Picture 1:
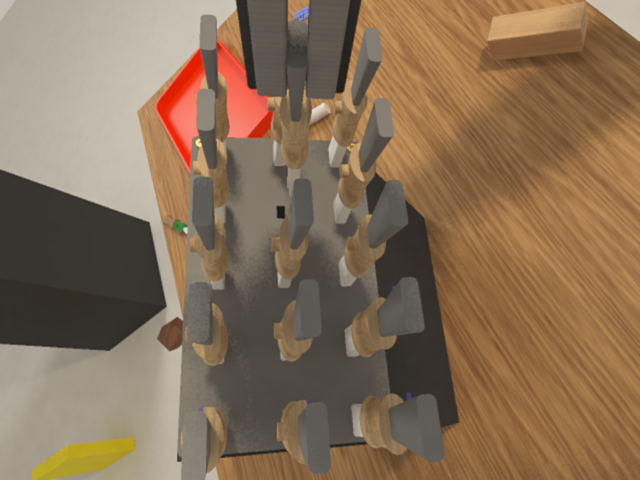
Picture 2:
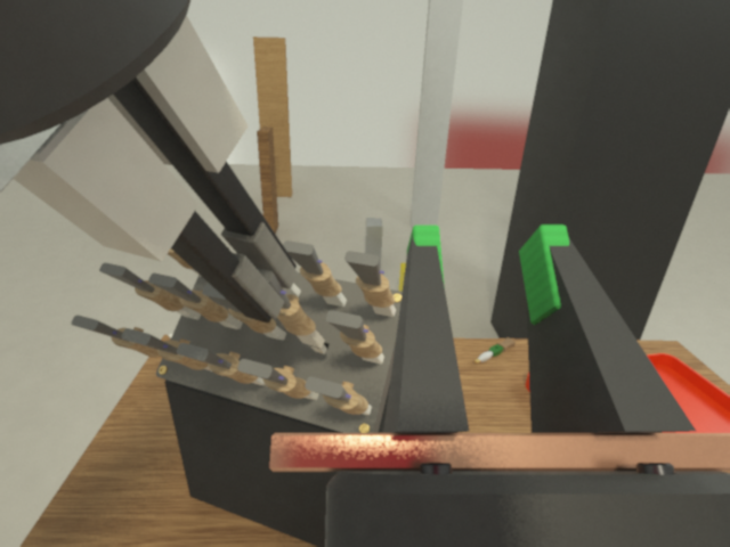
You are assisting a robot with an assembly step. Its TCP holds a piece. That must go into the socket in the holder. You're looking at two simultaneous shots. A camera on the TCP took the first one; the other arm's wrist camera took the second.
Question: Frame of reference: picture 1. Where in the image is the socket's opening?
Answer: (281, 212)

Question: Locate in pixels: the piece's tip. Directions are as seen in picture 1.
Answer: (293, 191)

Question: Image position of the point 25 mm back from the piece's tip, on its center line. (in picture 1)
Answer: (294, 167)

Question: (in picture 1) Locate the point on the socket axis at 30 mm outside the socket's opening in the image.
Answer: (285, 185)

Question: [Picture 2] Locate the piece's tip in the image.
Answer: (320, 349)

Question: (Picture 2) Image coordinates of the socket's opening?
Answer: (323, 345)

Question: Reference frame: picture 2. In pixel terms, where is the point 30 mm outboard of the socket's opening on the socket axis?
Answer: (309, 333)

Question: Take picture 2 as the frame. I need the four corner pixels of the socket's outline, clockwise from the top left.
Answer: (318, 341), (329, 343), (327, 350), (317, 347)

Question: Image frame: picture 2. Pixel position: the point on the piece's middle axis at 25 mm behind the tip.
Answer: (308, 335)

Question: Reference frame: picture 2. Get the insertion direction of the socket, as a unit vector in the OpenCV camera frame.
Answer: [0.20, 0.41, 0.89]

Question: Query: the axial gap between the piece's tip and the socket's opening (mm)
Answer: 15

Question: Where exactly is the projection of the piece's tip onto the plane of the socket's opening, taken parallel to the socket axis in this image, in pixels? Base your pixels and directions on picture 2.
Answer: (327, 355)

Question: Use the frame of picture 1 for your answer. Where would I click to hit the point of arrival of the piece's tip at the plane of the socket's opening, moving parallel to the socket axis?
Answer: (290, 204)

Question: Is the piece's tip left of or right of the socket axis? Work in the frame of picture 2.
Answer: right

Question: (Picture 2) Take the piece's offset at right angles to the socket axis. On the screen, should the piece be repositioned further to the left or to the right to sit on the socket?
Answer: It should be repositioned further to the left.

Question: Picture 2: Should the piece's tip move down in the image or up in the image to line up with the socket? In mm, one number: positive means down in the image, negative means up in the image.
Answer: -7

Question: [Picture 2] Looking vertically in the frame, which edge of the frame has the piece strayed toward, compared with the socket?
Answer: The bottom edge

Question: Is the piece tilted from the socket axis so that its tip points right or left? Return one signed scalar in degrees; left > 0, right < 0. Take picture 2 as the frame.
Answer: -1

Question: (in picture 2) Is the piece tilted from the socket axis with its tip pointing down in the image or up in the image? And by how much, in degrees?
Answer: 6 degrees down

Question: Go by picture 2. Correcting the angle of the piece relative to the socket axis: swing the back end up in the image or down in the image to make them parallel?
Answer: down

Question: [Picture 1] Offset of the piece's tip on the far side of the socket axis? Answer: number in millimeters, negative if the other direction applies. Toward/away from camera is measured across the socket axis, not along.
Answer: 6

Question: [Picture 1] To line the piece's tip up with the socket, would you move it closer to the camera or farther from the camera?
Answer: closer
